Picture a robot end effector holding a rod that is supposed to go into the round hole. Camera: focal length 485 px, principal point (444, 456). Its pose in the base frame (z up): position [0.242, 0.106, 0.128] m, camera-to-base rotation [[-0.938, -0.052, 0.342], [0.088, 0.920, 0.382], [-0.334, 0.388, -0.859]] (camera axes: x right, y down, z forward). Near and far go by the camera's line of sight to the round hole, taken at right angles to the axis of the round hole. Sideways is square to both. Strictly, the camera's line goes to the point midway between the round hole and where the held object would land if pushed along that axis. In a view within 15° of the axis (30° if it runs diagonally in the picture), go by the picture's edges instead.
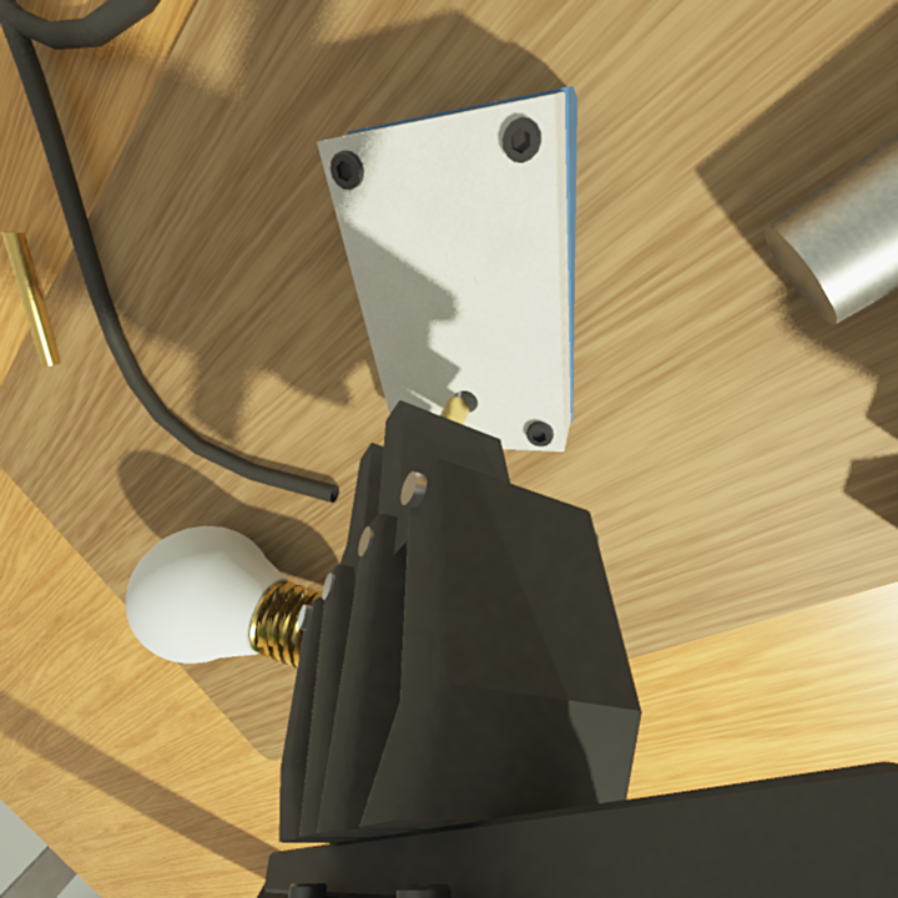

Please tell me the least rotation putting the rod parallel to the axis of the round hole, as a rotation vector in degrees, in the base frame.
[-3, 2, 0]
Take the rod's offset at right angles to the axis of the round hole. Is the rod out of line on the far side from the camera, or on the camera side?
On the far side from the camera, 2.1 mm.
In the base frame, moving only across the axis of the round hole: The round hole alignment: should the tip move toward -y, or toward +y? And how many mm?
-y, 1.2 mm
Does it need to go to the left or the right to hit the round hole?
right
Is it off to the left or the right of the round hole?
left
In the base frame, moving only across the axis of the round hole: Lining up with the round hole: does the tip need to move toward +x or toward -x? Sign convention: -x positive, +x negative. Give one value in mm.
1.9
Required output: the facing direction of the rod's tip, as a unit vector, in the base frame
[0.04, -0.19, -0.98]
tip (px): (457, 408)
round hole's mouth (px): (465, 401)
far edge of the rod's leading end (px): (452, 417)
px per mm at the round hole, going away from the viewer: 3.3
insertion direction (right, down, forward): [0.30, -0.59, 0.75]
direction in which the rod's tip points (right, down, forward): [0.28, -0.56, 0.78]
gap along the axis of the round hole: 1.3 mm
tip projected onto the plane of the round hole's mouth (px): (458, 405)
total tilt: 3.4°
